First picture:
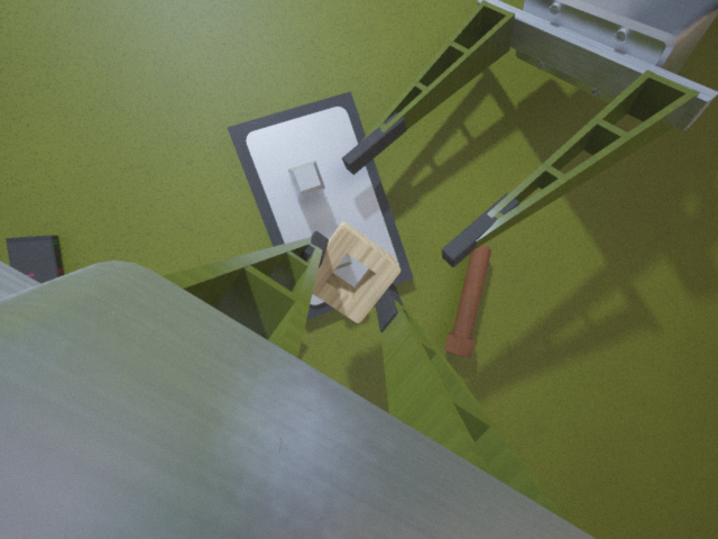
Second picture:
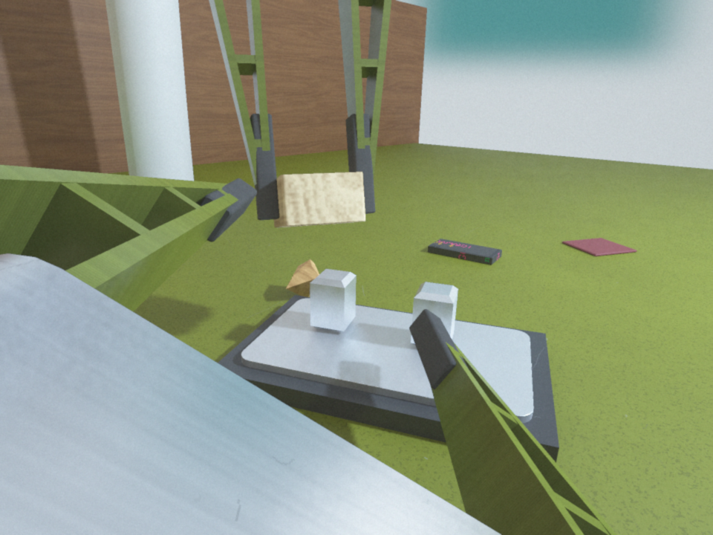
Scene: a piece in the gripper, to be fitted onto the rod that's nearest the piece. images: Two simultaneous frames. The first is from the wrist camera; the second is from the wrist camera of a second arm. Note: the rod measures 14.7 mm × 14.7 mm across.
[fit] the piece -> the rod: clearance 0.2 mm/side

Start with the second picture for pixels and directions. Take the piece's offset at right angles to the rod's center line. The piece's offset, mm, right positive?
-6.3 mm
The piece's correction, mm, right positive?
6.3 mm
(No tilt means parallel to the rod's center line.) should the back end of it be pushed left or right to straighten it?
right
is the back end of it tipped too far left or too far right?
left
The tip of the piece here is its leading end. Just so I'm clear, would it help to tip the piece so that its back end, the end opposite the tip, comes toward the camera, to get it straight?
Yes
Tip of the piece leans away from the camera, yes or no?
No
